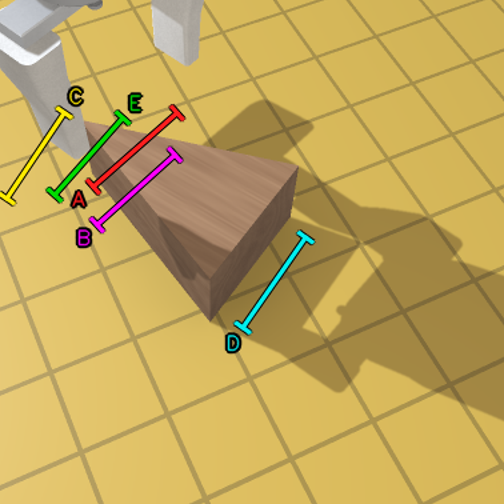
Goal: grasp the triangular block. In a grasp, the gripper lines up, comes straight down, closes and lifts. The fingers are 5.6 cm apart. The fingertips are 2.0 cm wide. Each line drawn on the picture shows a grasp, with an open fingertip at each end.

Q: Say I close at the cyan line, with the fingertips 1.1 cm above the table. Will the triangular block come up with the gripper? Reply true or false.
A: false
